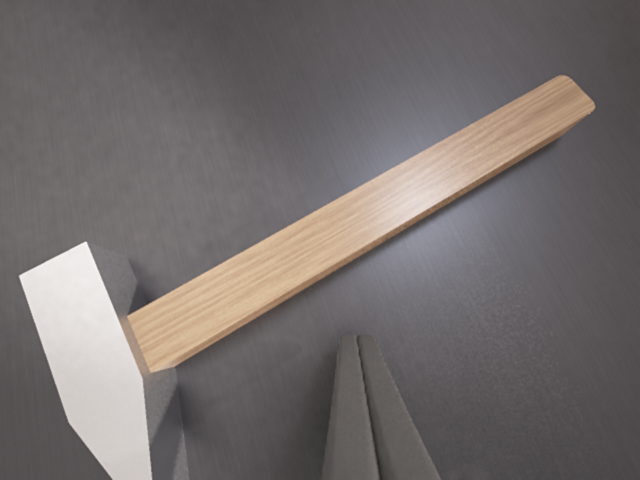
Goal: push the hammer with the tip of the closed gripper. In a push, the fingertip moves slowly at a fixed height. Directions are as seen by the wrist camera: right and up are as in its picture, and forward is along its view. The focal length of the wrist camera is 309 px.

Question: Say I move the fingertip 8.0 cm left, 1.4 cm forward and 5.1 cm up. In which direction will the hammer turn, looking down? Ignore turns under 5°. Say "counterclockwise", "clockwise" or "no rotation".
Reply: counterclockwise

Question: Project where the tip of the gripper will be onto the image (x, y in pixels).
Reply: [164, 209]

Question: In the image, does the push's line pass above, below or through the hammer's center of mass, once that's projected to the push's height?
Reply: Above it
